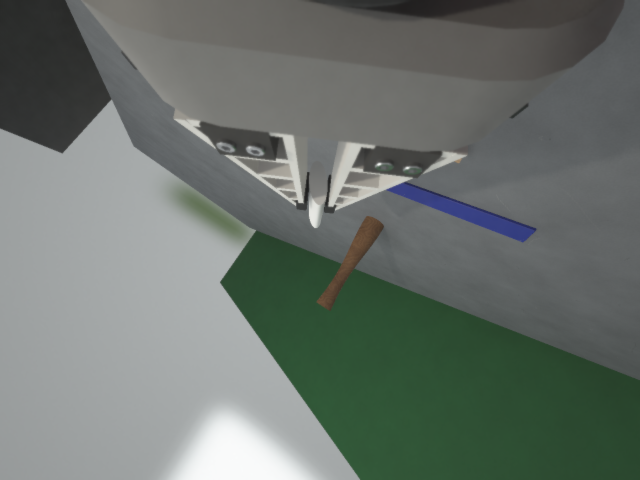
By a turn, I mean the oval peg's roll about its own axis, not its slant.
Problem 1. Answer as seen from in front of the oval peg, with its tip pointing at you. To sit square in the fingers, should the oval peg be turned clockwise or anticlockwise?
Anticlockwise
